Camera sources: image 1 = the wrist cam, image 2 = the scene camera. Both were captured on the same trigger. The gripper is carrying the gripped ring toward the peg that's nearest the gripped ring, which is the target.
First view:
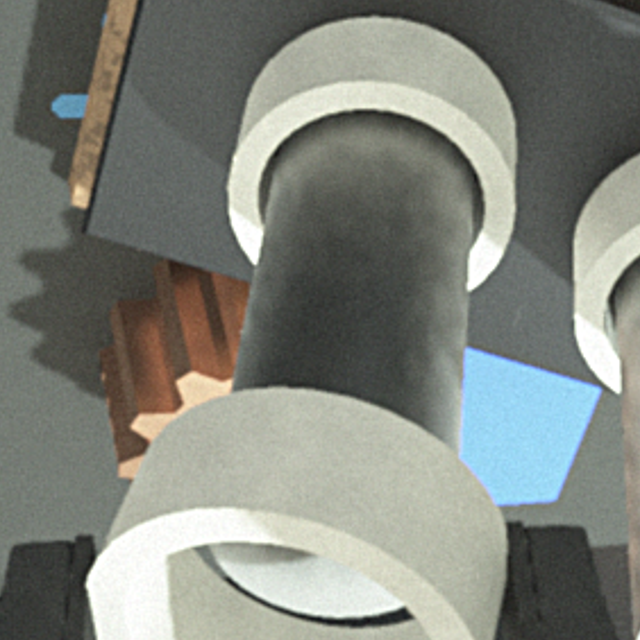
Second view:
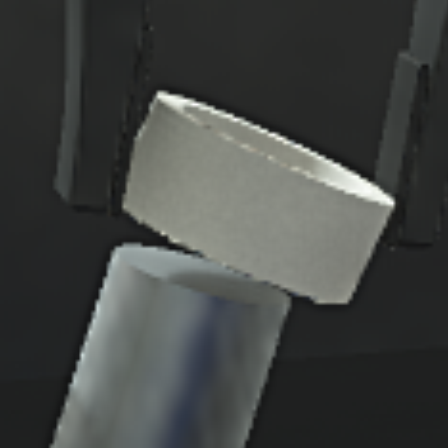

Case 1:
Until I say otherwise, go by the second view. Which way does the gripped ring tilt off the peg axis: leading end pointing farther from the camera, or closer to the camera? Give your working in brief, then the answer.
If it were straight, the gripped ring would be seen about 80° from end-on
It's seen about 83° from end-on
Its back end leans 83 - 80 = 3° farther from the camera, so its leading end points closer to the camera
Final answer: Closer

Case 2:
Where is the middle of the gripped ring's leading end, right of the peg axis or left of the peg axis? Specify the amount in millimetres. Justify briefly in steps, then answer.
Leading end at [228, 248], peg at [202, 275]
Gap along the axis ≈ 5.2 mm
Pushed straight on, it lands at [216, 288]
Its miss has a component of 16.7 px right
Scale that way ≈ 8.1 px/mm
Offset = 16.7 / 8.1 = 2.1 mm
Final answer: Right, 2.1 mm

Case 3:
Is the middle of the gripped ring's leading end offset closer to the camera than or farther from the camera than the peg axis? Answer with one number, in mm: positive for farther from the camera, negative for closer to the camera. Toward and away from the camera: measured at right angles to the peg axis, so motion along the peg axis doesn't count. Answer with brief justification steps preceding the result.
The second view: leading end at [228, 248], peg at [202, 275]
The first view: leading end at [321, 529], peg at [330, 536]
Let g be the gap along the axis, d the offset away from the second view's camera, and s the offset to the right in the second view
s ≈ 2.1 mm
In the second view it looks 4.0 mm out along the axis: 0.98 g + 0.18 d = 4.0
In the first view it looks -0.5 mm out along the axis: 0.74 g + 0.66 d - 0.13 s = -0.5
Solving: g = 5.2 mm, d = -6.2 mm
Final answer: -6.2
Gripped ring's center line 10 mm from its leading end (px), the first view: [292, 618]
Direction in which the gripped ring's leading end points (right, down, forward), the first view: [0.21, -0.70, 0.69]
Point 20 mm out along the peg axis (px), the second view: [251, 123]
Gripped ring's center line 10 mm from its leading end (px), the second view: [264, 175]
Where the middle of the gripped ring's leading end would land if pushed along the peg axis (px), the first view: [327, 485]
